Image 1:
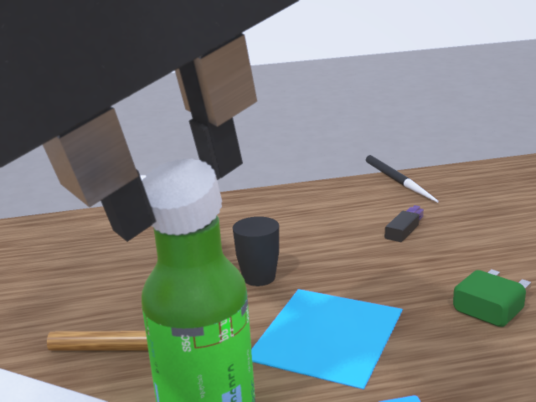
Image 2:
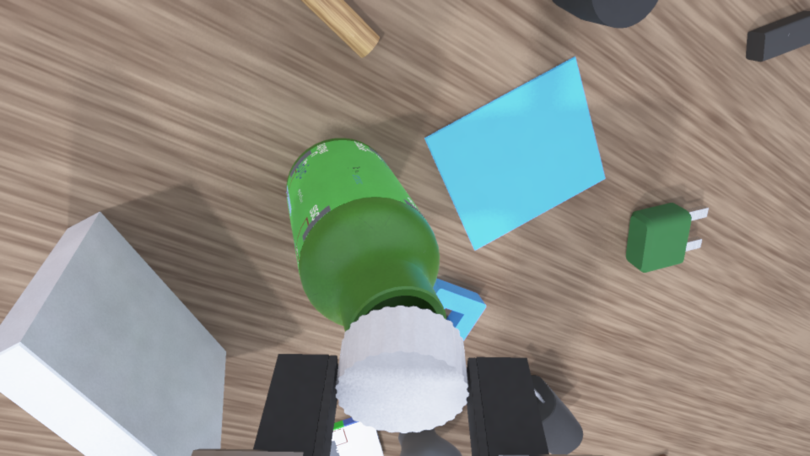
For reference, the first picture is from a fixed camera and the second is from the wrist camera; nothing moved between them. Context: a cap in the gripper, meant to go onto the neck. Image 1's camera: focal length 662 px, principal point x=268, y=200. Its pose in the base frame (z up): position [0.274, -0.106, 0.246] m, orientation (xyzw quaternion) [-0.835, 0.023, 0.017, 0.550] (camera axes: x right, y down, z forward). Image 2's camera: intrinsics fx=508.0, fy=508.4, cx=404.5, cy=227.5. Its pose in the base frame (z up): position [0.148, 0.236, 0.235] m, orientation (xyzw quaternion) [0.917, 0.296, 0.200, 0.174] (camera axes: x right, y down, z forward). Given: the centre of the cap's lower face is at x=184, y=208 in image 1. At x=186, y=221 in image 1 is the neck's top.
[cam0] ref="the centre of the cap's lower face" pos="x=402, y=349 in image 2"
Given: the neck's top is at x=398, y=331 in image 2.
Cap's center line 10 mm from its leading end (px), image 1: x=179, y=192
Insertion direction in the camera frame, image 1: [0.05, 0.92, 0.39]
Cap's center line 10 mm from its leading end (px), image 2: x=402, y=377
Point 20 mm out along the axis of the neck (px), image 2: x=417, y=376
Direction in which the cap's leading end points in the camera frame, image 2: [0.01, -0.59, 0.81]
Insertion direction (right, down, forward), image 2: [-0.26, -0.44, 0.86]
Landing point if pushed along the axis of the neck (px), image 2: x=396, y=334
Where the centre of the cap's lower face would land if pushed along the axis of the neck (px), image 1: x=186, y=222
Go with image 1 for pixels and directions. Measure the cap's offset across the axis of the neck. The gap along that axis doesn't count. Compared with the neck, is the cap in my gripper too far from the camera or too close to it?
It's too close to the camera.
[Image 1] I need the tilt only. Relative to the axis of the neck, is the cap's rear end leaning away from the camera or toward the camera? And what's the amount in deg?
16° toward
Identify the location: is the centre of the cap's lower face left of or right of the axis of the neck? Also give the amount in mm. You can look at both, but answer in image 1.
0 mm
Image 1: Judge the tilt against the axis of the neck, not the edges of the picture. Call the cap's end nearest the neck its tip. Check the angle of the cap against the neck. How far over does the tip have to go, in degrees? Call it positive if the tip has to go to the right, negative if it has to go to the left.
-8°
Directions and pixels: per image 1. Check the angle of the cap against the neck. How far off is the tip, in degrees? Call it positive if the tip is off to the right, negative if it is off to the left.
+8°
